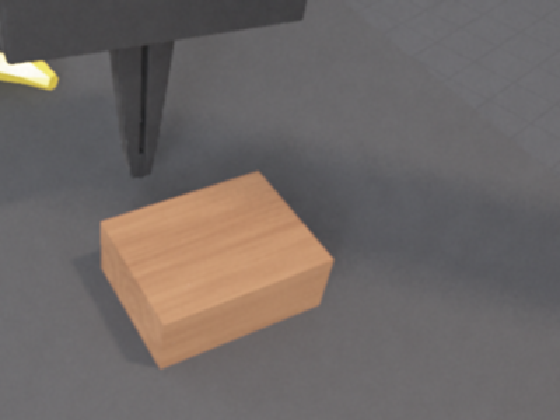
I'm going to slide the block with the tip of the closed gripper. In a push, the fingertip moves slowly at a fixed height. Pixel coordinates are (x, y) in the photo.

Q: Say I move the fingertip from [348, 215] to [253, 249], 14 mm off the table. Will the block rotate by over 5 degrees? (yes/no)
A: no
